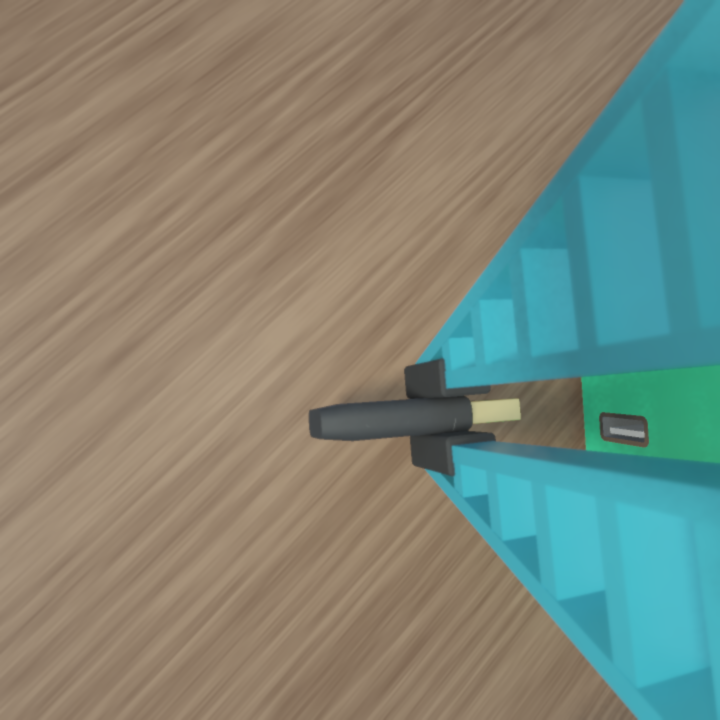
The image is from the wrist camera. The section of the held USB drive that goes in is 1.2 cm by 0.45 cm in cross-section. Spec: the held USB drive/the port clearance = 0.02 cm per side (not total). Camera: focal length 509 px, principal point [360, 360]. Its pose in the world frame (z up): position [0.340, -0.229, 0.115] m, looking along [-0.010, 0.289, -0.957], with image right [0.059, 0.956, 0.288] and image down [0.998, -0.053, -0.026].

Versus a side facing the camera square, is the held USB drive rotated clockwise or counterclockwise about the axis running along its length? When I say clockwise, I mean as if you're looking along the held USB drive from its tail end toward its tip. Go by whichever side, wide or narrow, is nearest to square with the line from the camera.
clockwise

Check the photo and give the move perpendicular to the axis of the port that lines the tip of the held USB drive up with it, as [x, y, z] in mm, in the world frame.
[7.2, 0.0, 0.7]

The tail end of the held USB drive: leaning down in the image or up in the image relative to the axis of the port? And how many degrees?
up, 1°

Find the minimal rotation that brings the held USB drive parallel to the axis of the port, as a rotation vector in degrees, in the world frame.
[0, 0, 1]

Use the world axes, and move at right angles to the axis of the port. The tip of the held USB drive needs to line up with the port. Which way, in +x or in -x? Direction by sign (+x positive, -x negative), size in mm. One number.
+7.2

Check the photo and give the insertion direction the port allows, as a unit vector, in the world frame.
[0.00, 1.00, 0.00]
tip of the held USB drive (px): [504, 409]
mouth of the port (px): [622, 428]
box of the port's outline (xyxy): [602, 416, 645, 442]
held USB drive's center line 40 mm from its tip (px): [327, 423]
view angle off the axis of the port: 47°
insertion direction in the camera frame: [0.96, -0.05, 0.29]
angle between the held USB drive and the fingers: 90°
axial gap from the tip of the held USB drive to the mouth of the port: 30.8 mm
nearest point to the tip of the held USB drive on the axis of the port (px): [508, 442]
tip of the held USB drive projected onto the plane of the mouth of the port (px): [618, 398]
